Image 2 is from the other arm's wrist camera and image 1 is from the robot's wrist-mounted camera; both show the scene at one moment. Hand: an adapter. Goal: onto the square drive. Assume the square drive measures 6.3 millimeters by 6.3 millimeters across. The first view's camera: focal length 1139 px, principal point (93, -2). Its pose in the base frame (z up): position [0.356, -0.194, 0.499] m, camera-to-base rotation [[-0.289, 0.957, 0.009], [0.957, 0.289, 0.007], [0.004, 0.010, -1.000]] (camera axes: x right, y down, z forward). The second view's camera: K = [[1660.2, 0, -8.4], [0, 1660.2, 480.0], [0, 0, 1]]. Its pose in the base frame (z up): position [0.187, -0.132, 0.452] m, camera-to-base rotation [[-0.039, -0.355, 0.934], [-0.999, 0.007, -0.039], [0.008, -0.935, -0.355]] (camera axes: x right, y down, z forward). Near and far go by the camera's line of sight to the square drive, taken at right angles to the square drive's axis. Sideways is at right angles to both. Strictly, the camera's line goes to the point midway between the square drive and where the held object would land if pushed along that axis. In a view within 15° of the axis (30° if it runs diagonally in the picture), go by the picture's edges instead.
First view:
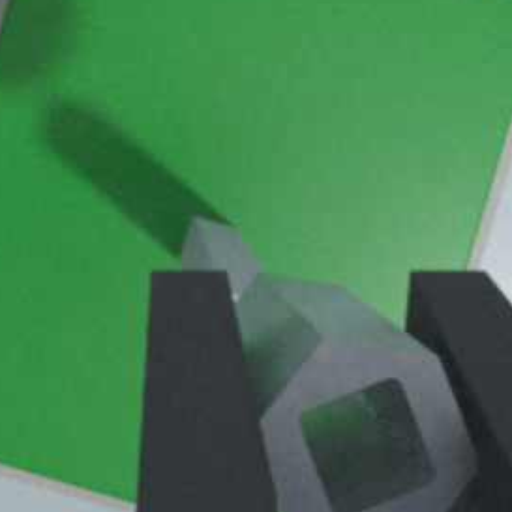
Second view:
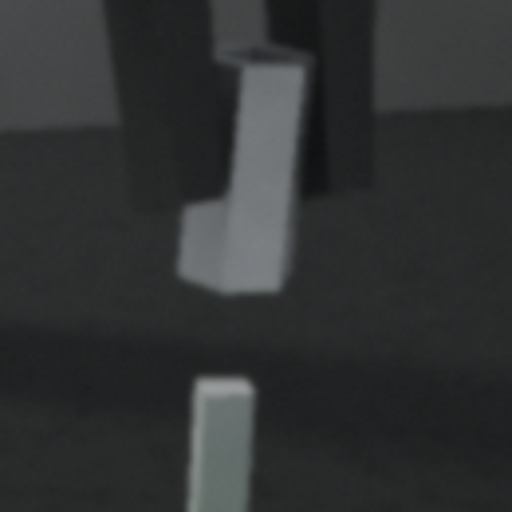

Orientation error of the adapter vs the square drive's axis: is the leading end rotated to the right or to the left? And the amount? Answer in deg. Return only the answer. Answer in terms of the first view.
2.6 degrees left
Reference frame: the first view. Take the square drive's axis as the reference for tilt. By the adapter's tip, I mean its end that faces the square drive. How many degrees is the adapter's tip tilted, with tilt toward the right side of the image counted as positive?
-2.6°
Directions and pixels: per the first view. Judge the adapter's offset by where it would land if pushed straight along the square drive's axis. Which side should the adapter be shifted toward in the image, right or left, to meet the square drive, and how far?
Left, 2 mm
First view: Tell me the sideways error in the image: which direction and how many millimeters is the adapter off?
Right, 2 mm
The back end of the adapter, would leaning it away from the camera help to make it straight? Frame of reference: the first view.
Yes
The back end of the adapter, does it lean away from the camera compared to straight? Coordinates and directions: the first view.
No
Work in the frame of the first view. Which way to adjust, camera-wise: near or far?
Far.
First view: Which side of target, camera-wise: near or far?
Near.
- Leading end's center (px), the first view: (289, 350)
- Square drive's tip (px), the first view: (249, 332)
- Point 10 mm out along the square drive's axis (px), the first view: (265, 366)
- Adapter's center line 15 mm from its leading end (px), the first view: (327, 398)
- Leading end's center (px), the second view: (234, 276)
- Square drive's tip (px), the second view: (225, 387)
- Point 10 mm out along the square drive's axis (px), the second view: (229, 309)
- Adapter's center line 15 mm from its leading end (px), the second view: (247, 153)
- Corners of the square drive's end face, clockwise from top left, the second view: (195, 379), (245, 379), (254, 394), (203, 394)
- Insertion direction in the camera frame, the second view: [-0.01, 0.93, 0.36]
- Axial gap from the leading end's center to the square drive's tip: 15 mm
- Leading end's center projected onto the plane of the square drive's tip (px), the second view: (227, 395)
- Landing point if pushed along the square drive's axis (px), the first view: (261, 300)
